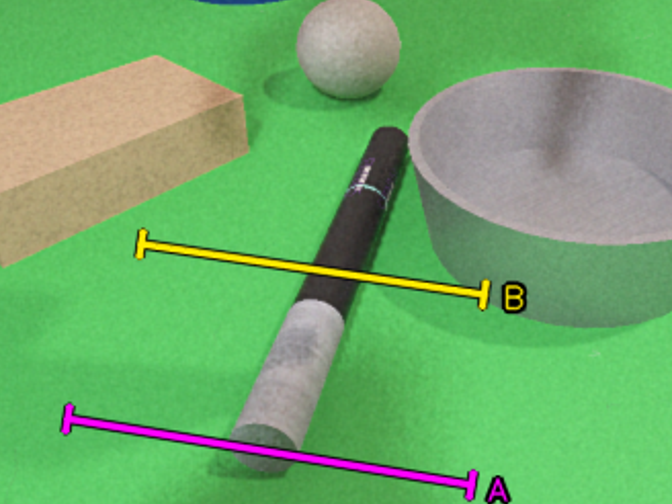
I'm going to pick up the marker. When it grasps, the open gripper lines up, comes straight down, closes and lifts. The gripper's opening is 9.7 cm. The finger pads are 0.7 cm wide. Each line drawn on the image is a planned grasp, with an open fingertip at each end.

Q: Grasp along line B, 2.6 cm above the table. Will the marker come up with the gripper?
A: No.
